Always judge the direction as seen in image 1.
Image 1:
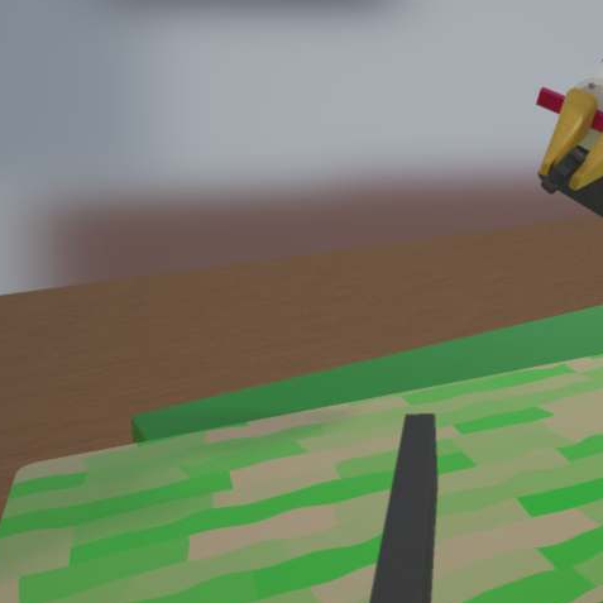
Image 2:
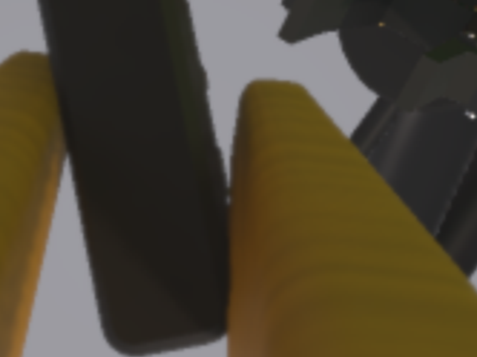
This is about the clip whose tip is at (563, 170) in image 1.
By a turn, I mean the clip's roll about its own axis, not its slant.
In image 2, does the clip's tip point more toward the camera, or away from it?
Away
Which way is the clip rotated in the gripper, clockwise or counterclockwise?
Clockwise
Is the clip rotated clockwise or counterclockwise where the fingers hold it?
Clockwise
